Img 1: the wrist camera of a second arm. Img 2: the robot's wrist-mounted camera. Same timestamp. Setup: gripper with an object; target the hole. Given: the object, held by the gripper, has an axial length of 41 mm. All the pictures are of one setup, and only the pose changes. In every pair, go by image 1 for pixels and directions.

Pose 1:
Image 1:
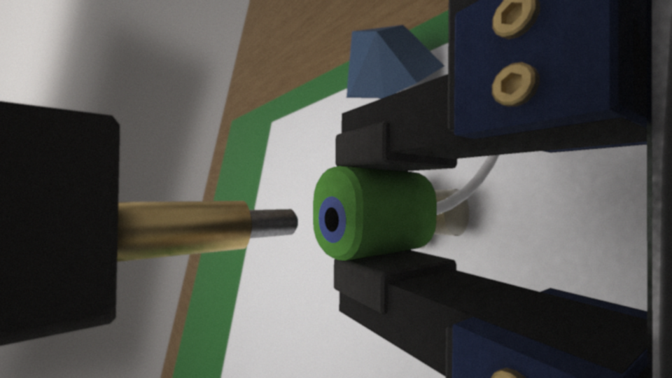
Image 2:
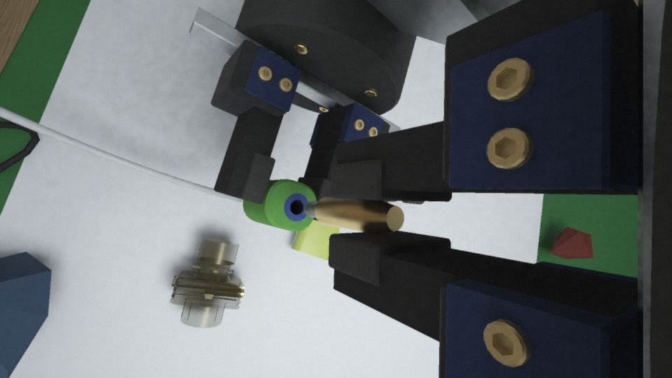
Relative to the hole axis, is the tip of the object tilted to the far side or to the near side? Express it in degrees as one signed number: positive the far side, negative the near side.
0
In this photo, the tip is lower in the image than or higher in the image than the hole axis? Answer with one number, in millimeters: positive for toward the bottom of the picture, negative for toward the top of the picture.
0.0

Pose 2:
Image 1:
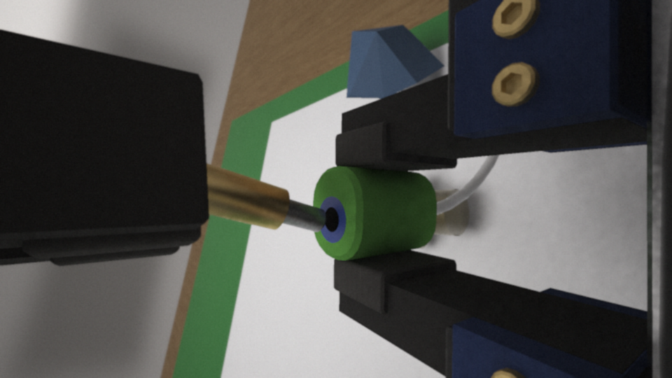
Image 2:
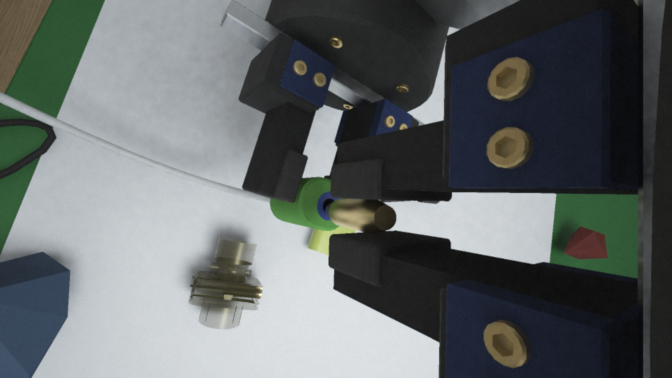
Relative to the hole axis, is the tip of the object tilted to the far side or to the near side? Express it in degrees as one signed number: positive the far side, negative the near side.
-1
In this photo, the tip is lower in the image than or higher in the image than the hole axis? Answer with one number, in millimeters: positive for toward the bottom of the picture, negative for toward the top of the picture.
0.3

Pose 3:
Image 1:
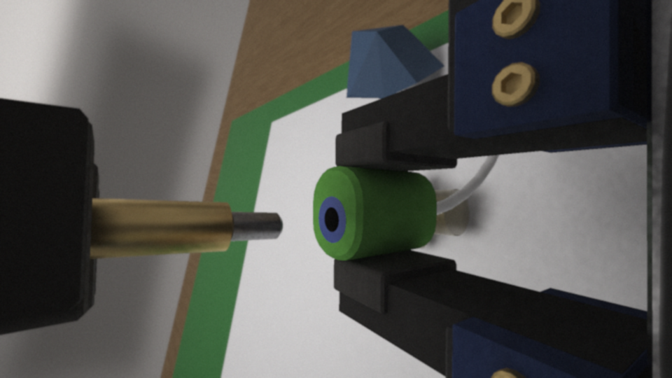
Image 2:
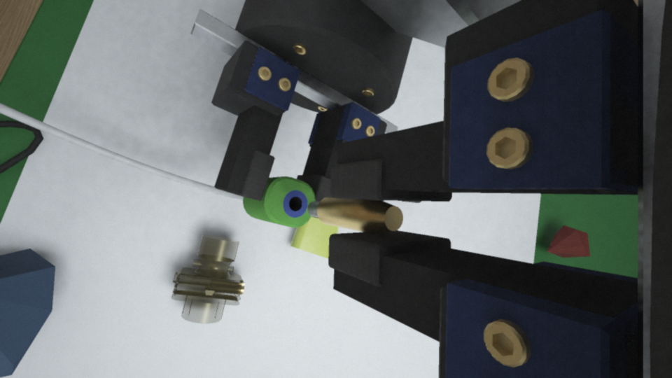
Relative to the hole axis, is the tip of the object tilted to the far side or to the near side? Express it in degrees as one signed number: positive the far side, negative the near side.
0
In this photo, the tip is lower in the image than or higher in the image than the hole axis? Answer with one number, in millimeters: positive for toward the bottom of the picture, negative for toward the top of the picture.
0.7

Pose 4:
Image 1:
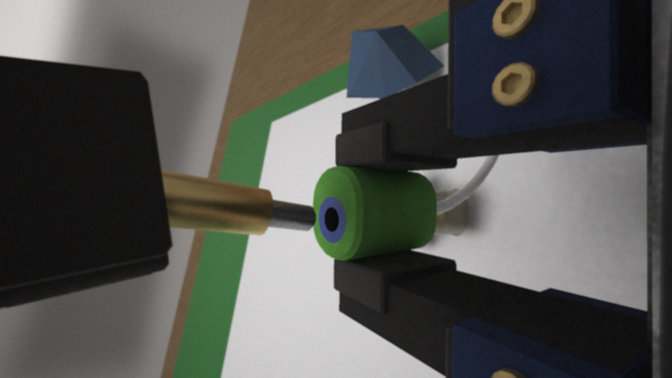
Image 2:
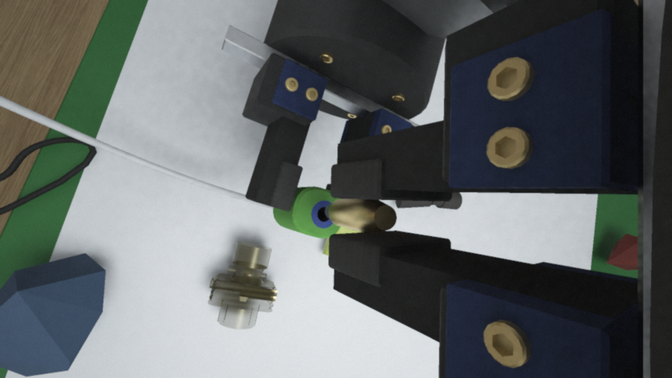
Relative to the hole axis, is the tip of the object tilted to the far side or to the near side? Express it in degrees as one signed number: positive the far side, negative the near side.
-1
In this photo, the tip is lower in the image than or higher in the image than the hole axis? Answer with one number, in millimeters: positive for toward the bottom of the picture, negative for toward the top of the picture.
-0.4

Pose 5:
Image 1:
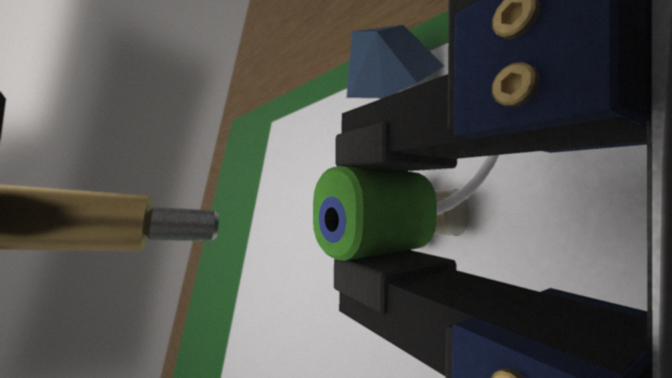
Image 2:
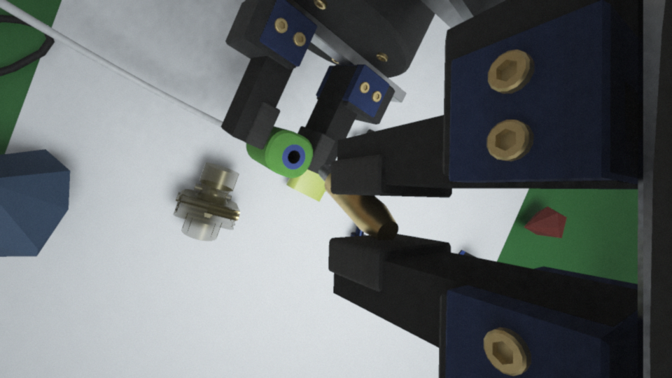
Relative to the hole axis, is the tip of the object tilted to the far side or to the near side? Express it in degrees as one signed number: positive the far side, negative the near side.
-10
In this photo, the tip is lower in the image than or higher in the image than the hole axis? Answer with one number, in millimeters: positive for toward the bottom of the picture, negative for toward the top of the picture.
0.0
